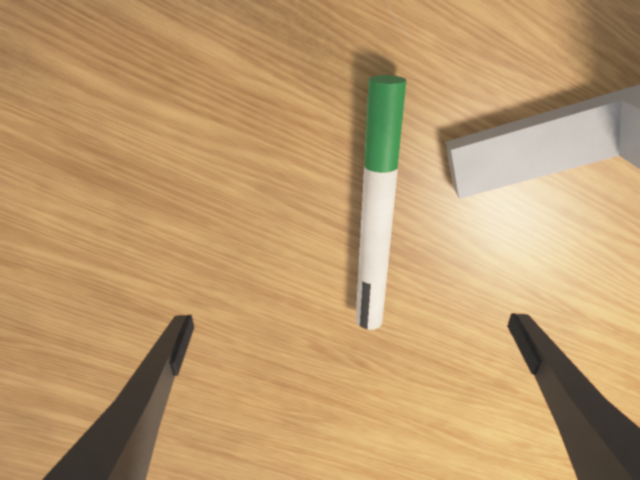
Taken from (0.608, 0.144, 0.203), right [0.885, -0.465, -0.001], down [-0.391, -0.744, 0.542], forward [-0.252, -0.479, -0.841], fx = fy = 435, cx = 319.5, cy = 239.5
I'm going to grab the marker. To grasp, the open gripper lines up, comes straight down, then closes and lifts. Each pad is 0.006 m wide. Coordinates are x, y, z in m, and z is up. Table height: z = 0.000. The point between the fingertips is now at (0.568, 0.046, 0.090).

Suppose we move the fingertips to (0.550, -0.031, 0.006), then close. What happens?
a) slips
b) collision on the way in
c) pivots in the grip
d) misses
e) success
e

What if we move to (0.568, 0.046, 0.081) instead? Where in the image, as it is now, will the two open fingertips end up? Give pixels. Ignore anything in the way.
(199, 303) and (499, 301)

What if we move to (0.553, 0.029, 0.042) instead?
(214, 283) and (448, 282)

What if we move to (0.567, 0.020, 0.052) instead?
(247, 299) and (490, 298)

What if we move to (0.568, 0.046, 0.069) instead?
(207, 282) and (488, 280)

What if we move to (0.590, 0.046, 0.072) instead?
(253, 267) and (549, 265)

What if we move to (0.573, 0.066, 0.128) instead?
(124, 366) and (563, 364)
